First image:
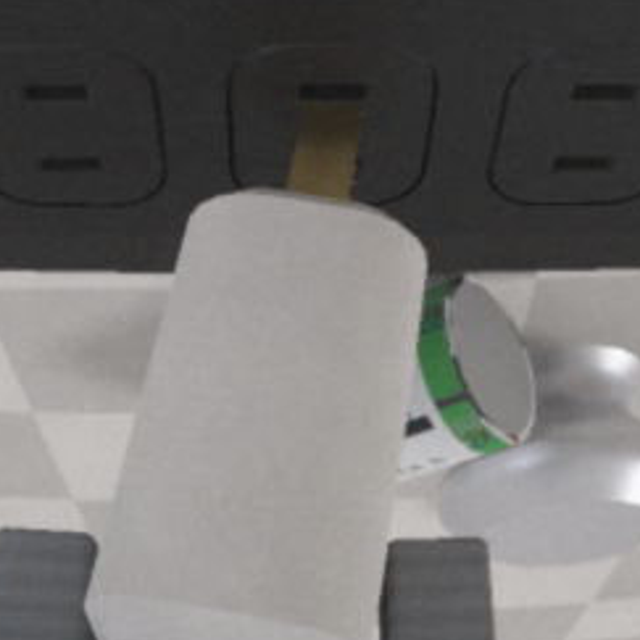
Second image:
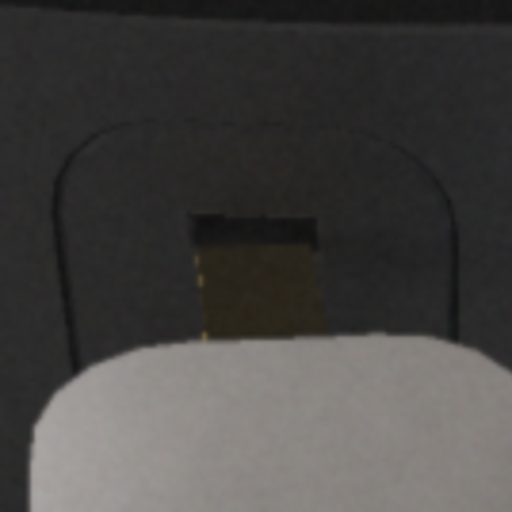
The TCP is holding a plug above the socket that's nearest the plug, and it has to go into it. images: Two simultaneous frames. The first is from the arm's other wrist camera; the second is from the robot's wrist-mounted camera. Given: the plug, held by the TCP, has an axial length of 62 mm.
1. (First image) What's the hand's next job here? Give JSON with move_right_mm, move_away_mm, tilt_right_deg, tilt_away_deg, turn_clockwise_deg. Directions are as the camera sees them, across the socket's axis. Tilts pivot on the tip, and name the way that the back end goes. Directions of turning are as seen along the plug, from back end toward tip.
{"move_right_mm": 0.0, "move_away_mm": 0.0, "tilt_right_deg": 10, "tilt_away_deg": 0, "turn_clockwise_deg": -2}
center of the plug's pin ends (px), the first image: (330, 142)
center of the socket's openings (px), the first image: (330, 132)
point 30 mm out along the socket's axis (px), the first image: (338, 366)
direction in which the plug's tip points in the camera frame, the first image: [0.20, -0.75, 0.63]
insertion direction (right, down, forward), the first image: [0.02, -0.76, 0.65]
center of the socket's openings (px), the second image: (258, 319)
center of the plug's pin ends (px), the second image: (255, 335)
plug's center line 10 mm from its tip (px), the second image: (272, 443)
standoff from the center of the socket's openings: 1.6 mm
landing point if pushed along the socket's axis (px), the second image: (258, 320)
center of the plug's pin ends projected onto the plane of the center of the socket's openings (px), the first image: (330, 131)

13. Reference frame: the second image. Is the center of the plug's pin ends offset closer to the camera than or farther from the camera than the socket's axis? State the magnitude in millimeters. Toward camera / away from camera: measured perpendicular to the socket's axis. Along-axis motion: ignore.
0.0 mm

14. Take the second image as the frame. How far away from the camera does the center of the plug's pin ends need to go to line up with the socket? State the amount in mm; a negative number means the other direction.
0.0

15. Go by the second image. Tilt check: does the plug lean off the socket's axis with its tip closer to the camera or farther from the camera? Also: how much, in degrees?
2 deg farther
